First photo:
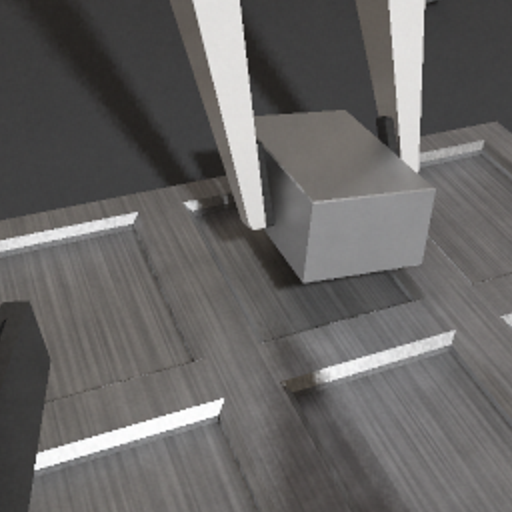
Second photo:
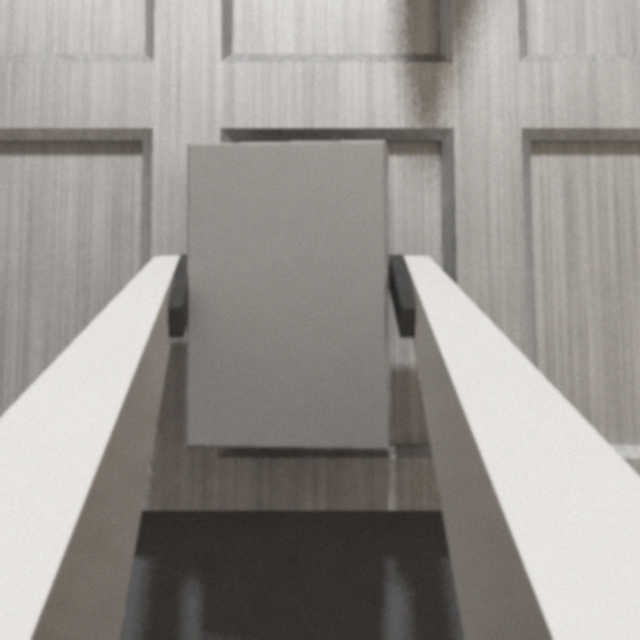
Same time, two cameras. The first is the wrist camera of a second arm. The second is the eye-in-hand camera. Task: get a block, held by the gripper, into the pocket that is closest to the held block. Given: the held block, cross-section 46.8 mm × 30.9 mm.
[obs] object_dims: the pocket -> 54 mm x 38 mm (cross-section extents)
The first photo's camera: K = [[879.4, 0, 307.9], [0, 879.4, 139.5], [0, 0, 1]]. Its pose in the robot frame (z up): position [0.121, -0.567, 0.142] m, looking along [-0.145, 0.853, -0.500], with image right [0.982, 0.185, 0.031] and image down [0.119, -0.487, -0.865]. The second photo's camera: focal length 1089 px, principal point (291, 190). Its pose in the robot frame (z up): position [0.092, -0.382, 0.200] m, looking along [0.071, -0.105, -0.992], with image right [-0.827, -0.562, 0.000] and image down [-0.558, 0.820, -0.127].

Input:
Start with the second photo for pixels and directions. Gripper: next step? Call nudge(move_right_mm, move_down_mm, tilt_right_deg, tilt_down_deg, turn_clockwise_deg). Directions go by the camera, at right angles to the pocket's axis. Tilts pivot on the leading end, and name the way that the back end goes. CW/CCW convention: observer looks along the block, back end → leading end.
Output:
nudge(6.8, -0.2, 6, -4, 0)
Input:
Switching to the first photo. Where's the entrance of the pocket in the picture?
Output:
(296, 246)
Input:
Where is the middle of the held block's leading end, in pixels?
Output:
(321, 224)
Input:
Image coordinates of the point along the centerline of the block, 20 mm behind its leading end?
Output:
(330, 152)
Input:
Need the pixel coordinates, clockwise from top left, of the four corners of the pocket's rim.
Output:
(191, 205), (321, 177), (416, 293), (264, 335)
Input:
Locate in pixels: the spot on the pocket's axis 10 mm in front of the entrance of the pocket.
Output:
(297, 213)
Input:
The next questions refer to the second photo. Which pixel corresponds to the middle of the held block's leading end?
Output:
(299, 289)
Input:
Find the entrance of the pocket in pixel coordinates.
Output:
(337, 289)
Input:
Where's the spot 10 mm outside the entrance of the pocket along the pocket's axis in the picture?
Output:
(340, 287)
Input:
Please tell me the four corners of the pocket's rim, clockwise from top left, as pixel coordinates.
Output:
(231, 138), (443, 138), (448, 446), (228, 446)
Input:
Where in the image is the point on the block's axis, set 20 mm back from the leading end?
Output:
(286, 293)
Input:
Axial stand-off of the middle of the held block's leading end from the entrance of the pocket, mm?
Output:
4.9 mm
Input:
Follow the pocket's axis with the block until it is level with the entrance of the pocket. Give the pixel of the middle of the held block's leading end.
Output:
(299, 290)
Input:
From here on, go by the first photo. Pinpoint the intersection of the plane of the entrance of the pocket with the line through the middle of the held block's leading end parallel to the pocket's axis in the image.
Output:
(320, 240)
